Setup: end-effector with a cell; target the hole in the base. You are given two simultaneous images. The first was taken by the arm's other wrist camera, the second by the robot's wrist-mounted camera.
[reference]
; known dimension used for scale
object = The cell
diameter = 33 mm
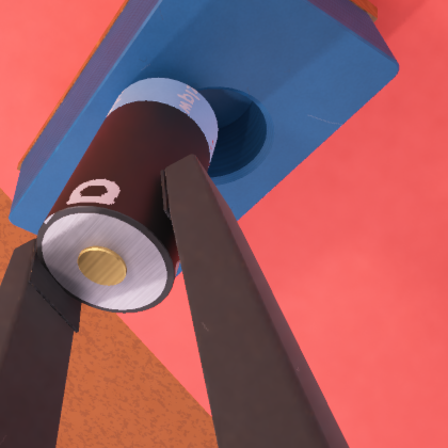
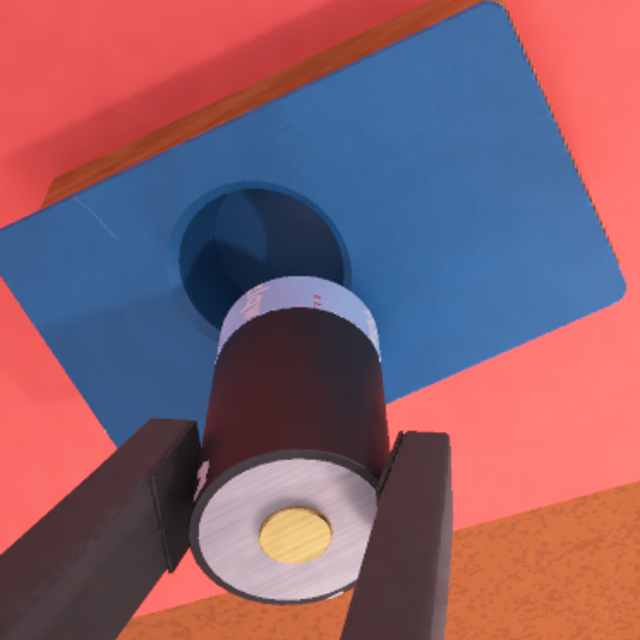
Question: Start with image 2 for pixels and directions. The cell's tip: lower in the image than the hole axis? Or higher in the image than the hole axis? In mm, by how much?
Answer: 15.2 mm lower
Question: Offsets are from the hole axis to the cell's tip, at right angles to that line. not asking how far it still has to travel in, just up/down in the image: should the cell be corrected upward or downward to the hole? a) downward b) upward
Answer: b
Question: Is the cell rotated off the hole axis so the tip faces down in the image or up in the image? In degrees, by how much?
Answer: 11° up
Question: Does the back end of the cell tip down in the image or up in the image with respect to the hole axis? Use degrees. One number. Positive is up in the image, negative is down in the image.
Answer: -11
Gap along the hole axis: 4.2 mm
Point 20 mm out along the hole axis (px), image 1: (216, 181)
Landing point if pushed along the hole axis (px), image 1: (163, 118)
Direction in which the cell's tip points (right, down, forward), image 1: [0.30, -0.59, 0.75]
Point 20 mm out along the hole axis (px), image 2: (234, 298)
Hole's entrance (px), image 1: (210, 139)
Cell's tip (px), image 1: (163, 126)
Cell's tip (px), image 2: (300, 343)
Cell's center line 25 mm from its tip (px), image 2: (299, 407)
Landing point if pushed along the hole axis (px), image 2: (304, 336)
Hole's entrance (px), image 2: (259, 271)
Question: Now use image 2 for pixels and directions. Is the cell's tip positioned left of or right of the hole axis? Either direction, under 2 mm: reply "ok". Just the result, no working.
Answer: Right
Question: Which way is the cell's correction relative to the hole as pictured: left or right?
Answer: Left
